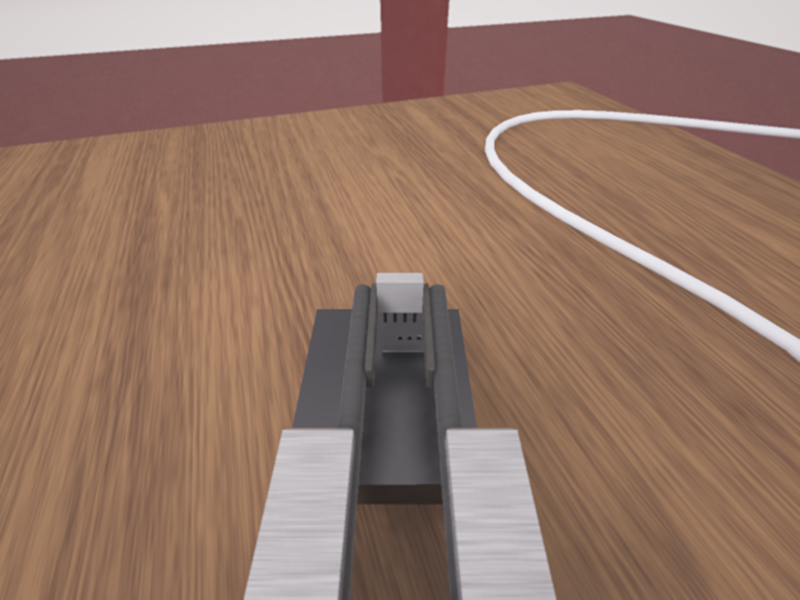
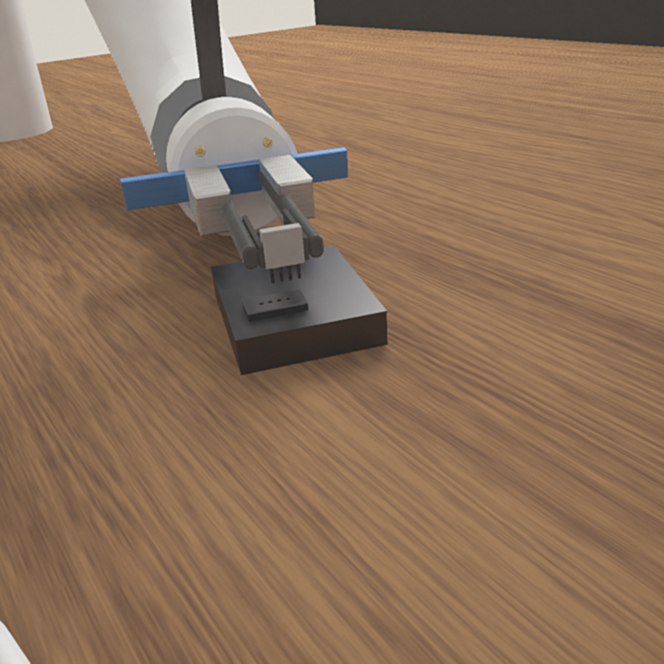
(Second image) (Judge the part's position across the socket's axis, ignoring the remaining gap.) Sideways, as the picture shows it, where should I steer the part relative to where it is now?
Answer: Further left
